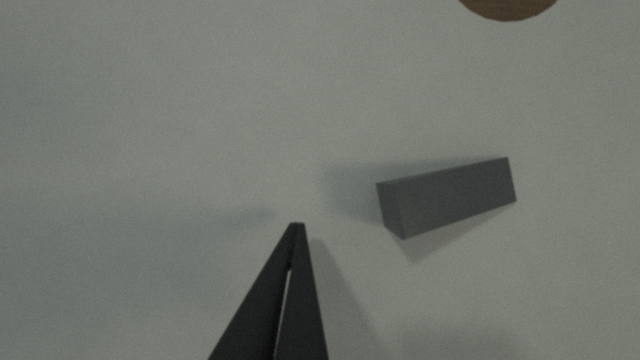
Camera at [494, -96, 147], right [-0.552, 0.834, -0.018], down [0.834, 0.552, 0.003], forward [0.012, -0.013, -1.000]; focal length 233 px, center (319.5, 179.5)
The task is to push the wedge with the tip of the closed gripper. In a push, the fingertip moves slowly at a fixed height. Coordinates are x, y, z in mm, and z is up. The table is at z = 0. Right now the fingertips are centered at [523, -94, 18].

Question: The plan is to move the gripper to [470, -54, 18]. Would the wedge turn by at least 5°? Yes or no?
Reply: Yes
